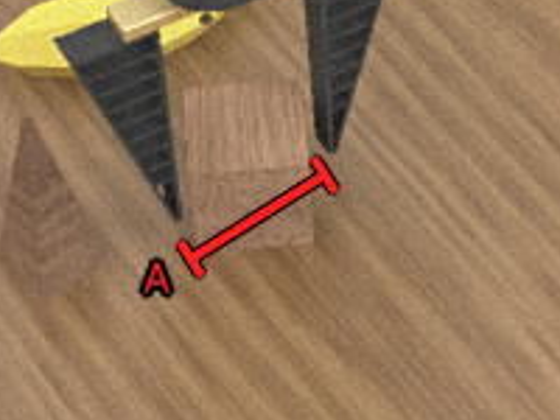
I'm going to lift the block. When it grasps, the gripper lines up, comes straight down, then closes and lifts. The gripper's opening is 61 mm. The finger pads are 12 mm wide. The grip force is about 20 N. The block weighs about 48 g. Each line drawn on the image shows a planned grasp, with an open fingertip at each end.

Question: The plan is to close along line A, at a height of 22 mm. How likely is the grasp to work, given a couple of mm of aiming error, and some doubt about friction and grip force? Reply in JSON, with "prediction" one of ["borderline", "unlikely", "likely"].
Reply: {"prediction": "unlikely"}
